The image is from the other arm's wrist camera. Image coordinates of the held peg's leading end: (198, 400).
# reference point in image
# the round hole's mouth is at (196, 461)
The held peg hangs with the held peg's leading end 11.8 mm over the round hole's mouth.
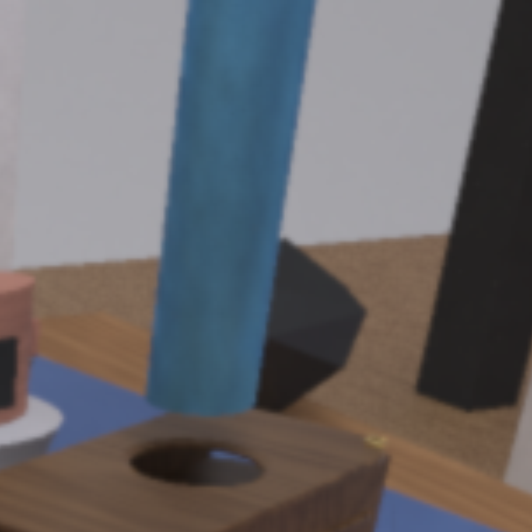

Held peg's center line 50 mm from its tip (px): (229, 169)
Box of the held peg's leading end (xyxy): [144, 385, 253, 415]
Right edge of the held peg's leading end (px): (254, 403)
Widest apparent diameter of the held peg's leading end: 109 px
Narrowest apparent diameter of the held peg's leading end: 30 px
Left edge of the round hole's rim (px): (130, 456)
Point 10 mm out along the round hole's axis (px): (202, 419)
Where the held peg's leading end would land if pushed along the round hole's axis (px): (192, 448)
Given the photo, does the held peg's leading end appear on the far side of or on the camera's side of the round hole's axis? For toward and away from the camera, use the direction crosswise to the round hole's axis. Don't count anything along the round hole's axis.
Far side
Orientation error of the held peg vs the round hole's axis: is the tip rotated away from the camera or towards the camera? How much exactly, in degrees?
0°
